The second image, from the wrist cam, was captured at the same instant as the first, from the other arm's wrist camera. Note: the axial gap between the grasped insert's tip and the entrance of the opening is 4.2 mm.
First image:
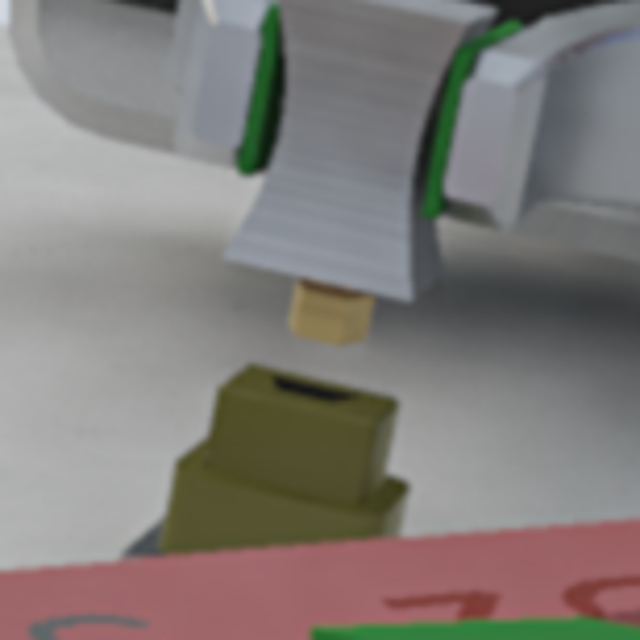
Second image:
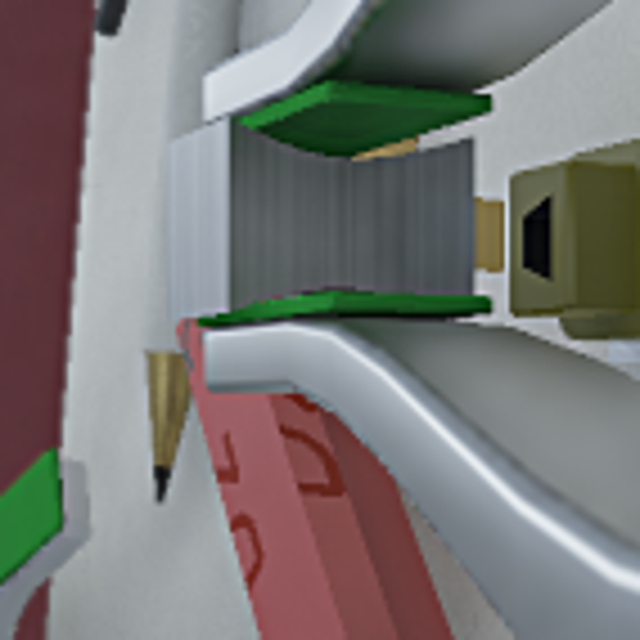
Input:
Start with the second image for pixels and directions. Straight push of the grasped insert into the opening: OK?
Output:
Yes. It's lined up and straight, so push it straight in.
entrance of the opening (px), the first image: (310, 391)
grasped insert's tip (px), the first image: (321, 337)
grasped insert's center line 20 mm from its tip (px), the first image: (373, 75)
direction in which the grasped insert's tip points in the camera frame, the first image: [-0.20, 0.96, 0.21]
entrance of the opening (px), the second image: (536, 239)
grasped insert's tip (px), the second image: (493, 237)
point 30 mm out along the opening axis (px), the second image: (197, 224)
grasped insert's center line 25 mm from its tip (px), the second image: (207, 224)
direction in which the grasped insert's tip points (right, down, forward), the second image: [0.92, 0.00, 0.40]
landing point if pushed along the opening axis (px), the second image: (536, 239)
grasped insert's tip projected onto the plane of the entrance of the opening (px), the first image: (310, 391)
